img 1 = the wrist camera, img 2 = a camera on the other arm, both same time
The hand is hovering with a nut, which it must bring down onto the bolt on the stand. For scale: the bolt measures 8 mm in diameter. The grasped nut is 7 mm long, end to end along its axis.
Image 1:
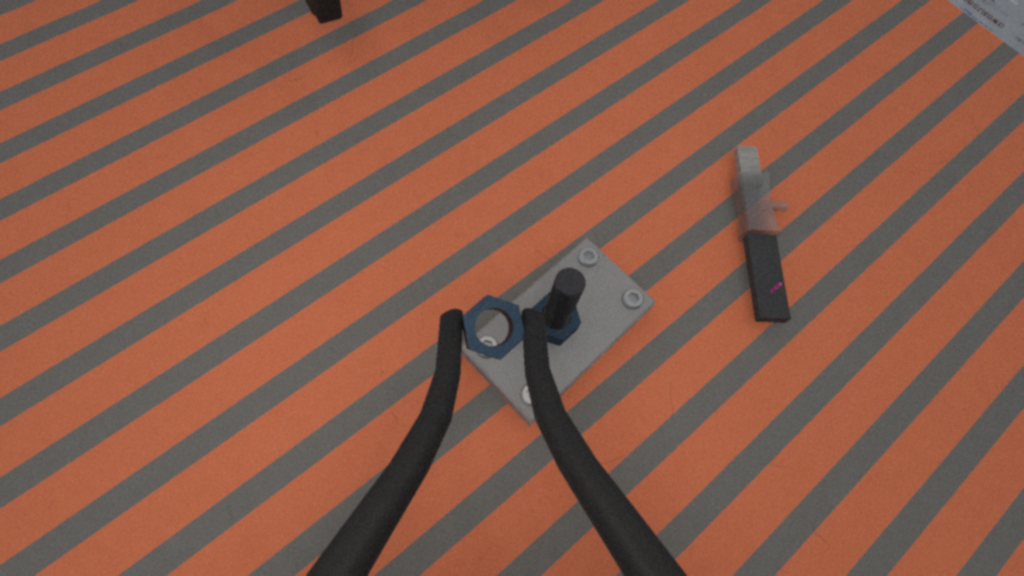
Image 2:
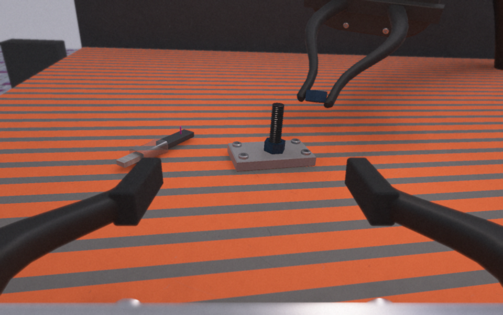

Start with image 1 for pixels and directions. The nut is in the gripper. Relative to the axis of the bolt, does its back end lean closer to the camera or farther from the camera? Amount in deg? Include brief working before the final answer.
Leading end at (490, 327)
10 mm back along its center line: (496, 326)
If it were straight, that would be at (492, 313)
The difference has a component of 11.0 px closer to the camera
At about 4.36 px/mm, that's 11.0 / 4.36 = 2.5 mm
Its back end leans asin(2.5 / 10) = 14° that way, so its leading end points farther from the camera
So: Closer, 14°
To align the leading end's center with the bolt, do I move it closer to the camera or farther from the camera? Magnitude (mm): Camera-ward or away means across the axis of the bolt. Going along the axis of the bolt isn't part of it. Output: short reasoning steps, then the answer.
Image 1: leading end at (490, 327), bolt at (570, 281)
Image 2: leading end at (315, 102), bolt at (278, 104)
Let g be the gap along the axis, d the offset away from image 1's camera, and s the offset to the right in image 1
s ≈ -15.4 mm
In image 1 it looks -17.1 mm out along the axis: 0.42 g + 0.9 d + 0.11 s = -17.1
In image 2 it looks 3.3 mm out along the axis: 0.96 g - 0.22 d + 0.18 s = 3.3
Solving: g = 2.2 mm, d = -18.1 mm
So: Farther, 18.1 mm
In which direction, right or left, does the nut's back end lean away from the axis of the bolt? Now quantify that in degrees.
Right, 10°
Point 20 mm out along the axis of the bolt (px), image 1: (585, 245)
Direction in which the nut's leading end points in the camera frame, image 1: [-0.16, 0.10, 0.98]
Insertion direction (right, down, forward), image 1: [-0.07, 0.39, 0.92]
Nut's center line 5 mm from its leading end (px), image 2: (316, 94)
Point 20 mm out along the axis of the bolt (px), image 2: (281, 72)
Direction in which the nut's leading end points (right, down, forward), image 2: [-0.11, 0.98, 0.16]
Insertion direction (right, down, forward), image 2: [-0.06, 0.89, 0.45]
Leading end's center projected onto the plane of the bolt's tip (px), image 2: (315, 105)
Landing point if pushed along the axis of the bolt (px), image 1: (490, 330)
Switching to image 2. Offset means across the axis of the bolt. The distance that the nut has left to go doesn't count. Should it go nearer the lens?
Yes
